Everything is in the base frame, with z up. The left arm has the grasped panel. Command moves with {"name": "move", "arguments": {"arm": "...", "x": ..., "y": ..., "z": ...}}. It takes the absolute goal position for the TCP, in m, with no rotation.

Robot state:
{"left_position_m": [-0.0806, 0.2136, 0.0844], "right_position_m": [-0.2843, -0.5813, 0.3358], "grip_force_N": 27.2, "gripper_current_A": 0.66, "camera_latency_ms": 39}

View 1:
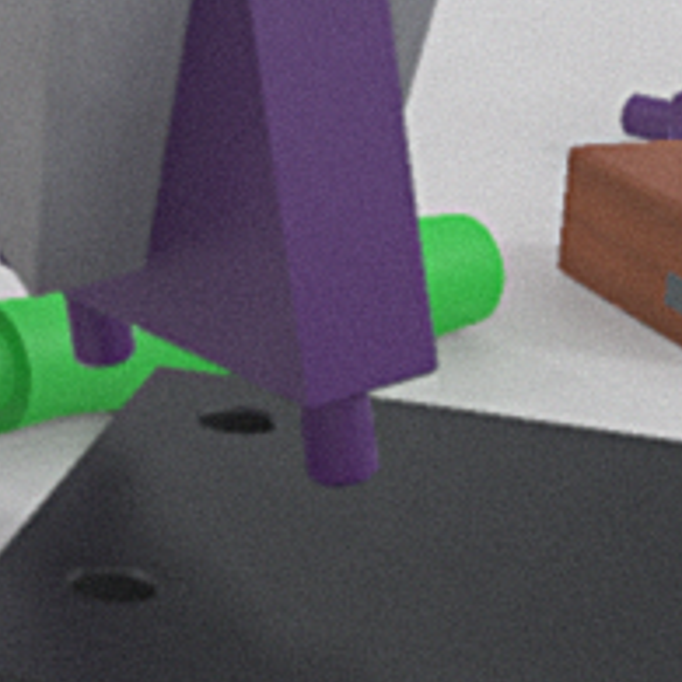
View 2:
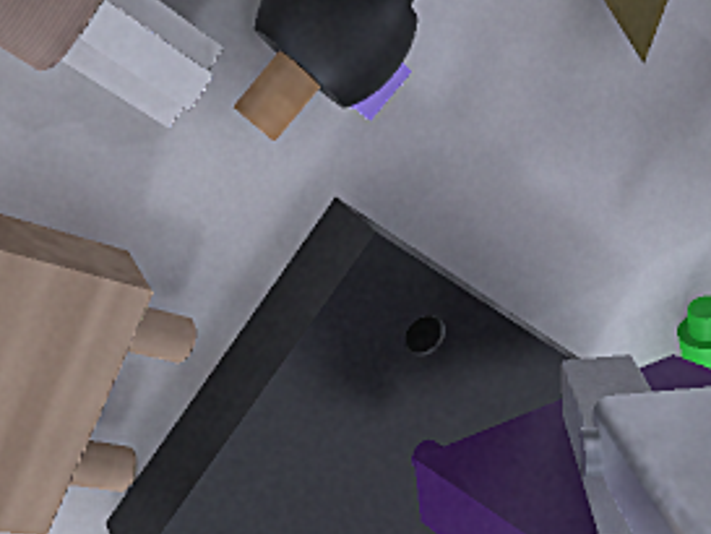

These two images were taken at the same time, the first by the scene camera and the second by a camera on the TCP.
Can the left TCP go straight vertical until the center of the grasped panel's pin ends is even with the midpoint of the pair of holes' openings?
{"name": "move", "arguments": {"arm": "left", "x": -0.0806, "y": 0.2136, "z": 0.0785}}
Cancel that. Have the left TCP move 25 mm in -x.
{"name": "move", "arguments": {"arm": "left", "x": -0.1056, "y": 0.2136, "z": 0.0844}}
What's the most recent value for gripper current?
0.66 A
